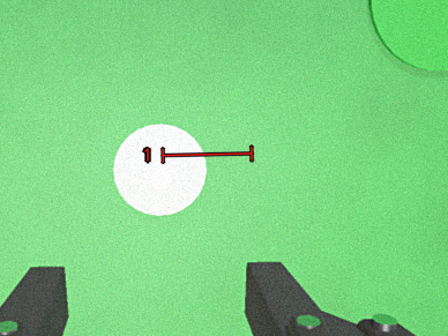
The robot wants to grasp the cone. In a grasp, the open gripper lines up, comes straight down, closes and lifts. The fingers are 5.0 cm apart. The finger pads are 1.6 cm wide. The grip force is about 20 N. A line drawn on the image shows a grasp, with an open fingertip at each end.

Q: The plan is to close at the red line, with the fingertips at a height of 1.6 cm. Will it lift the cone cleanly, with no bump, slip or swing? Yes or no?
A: No
